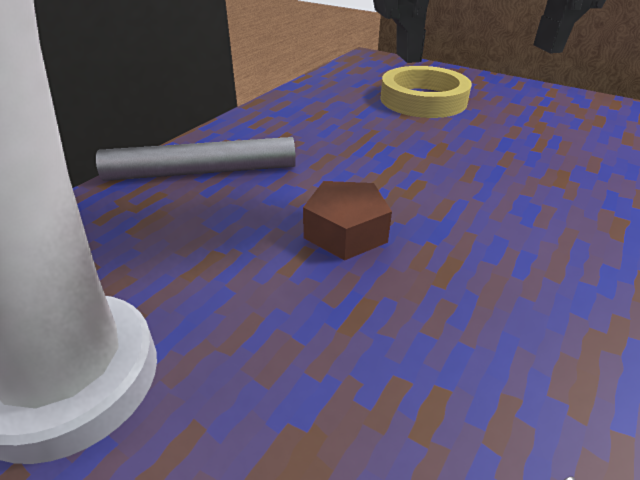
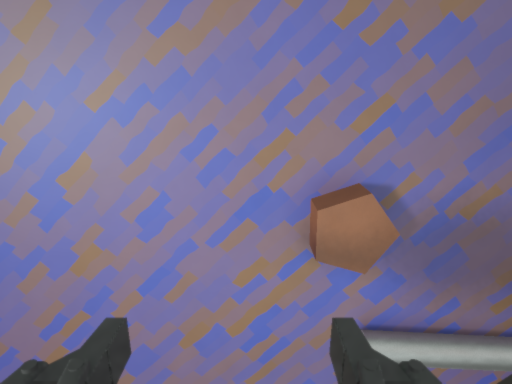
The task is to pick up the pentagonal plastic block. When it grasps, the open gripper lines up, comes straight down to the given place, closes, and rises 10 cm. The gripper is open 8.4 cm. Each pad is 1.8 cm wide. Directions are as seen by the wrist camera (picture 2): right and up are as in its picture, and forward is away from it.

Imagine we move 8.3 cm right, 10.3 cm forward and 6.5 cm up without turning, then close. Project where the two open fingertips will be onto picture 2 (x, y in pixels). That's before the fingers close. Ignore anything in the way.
[297, 185] and [411, 185]

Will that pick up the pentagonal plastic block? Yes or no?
No
